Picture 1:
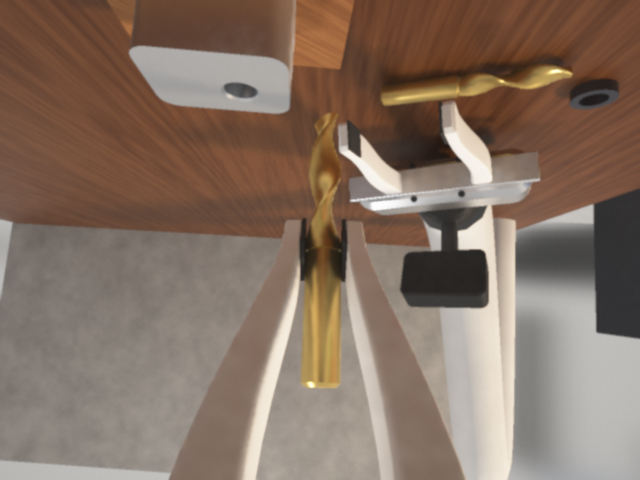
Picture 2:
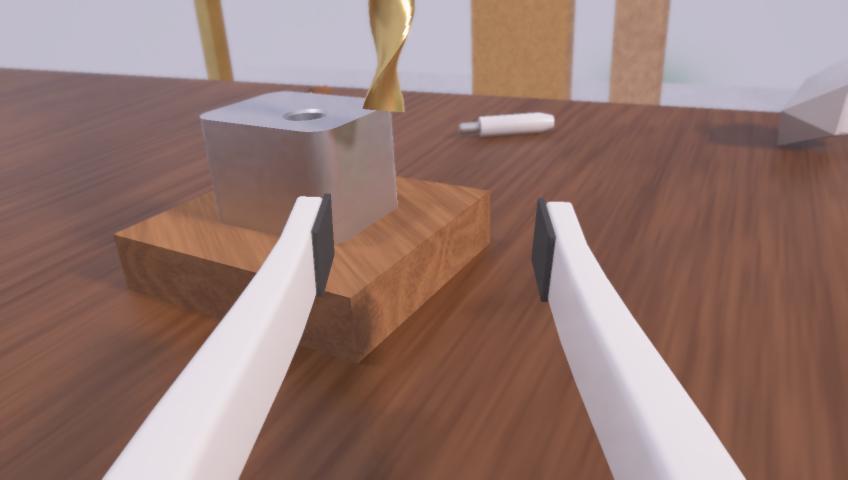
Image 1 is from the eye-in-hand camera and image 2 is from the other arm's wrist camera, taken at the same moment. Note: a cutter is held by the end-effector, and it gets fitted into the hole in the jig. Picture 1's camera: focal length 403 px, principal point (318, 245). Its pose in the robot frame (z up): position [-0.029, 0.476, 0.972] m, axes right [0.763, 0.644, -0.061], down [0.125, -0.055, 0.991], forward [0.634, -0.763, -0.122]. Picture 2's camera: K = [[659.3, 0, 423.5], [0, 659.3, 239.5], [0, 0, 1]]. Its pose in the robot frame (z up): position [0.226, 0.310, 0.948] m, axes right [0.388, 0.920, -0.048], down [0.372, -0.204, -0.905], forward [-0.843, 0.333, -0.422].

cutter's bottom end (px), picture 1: (326, 120)
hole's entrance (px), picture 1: (240, 92)
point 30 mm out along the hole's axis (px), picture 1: (233, 173)
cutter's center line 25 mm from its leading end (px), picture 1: (325, 178)
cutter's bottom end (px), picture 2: (383, 110)
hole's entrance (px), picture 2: (305, 114)
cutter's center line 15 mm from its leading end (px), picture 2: (388, 50)
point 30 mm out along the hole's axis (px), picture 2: (292, 7)
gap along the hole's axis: 5 mm
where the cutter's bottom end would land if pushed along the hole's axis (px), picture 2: (385, 129)
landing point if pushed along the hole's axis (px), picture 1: (327, 107)
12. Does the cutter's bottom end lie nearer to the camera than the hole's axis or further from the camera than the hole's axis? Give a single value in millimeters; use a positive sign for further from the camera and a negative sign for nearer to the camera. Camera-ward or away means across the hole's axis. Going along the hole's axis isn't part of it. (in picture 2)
-24
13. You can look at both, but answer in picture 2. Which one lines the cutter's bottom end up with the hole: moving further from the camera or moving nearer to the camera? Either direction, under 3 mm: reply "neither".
further
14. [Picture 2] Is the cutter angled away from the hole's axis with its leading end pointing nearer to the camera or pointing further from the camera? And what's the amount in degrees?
10 degrees nearer
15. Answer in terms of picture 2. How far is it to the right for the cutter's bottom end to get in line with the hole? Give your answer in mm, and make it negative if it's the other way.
-22
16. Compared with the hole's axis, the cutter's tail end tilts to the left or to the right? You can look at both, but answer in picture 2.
right
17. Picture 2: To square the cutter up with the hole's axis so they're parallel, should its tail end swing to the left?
yes
